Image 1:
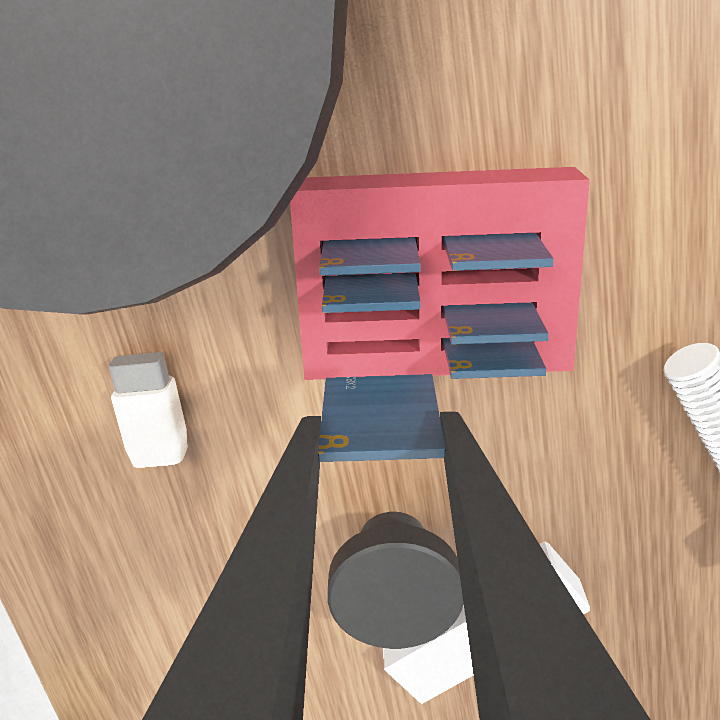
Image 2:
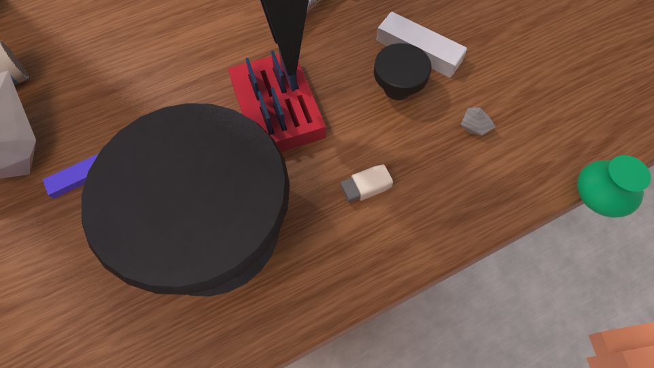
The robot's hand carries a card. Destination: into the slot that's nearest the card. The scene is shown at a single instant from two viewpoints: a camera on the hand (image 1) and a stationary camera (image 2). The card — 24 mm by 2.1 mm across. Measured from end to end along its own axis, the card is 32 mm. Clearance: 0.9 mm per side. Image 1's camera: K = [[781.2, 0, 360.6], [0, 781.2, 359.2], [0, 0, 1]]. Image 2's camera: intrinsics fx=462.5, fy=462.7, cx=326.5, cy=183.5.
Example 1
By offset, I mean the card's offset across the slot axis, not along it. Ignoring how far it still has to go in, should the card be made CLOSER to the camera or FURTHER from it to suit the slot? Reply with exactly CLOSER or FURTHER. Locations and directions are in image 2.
CLOSER
